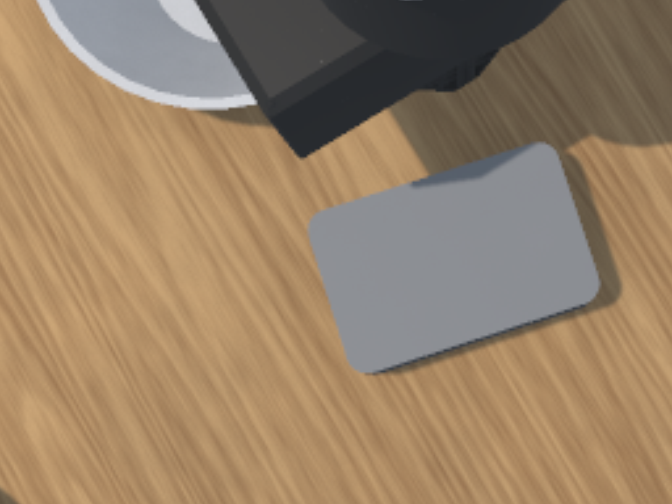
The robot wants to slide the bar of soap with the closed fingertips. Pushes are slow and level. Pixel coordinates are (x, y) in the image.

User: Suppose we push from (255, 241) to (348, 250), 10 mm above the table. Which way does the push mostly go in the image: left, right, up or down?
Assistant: right

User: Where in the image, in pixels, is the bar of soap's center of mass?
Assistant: (454, 260)

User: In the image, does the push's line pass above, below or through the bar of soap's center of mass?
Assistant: Through it

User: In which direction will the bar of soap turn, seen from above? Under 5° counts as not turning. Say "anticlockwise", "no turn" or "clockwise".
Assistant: no turn
